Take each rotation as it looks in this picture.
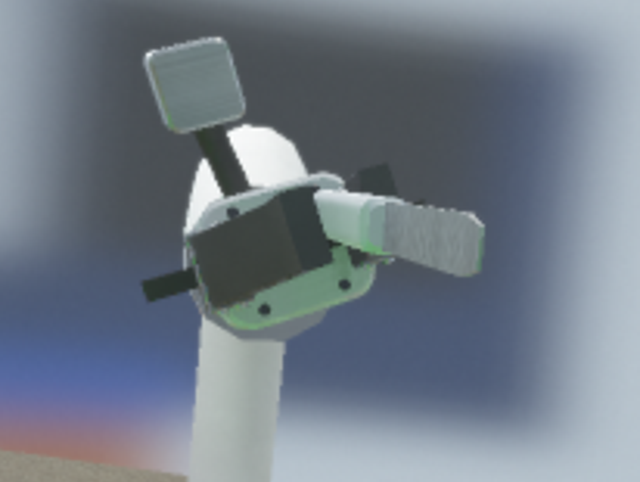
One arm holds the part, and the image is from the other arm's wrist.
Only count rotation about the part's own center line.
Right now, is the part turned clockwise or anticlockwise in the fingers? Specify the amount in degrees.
Clockwise, 19.2 degrees
